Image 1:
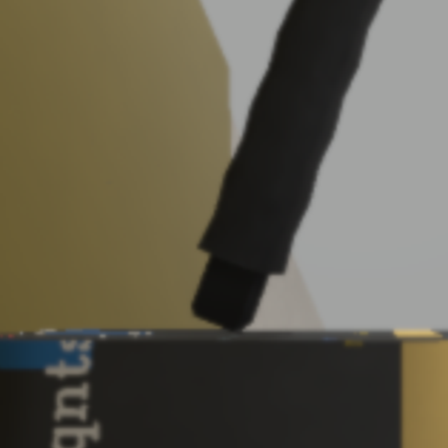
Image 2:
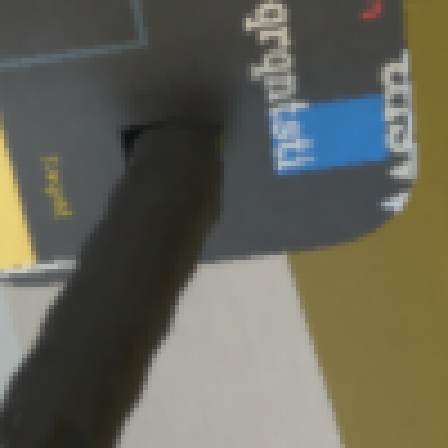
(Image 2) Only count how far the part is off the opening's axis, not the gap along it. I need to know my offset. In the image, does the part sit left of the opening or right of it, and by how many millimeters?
Right of it, 3.8 mm
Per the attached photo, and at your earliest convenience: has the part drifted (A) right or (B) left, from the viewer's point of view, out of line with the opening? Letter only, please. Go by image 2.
A
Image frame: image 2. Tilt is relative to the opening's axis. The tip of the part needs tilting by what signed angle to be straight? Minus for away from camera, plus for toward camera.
+5.0°
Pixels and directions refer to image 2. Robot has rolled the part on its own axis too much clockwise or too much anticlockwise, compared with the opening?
clockwise
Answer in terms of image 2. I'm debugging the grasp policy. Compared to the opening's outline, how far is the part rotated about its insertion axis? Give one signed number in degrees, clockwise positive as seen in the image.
9.4°
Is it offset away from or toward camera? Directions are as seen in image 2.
Toward
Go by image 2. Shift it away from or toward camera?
Away
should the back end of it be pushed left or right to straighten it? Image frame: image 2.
right
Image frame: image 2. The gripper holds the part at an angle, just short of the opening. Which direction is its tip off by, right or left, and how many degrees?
Right, 19.6 degrees
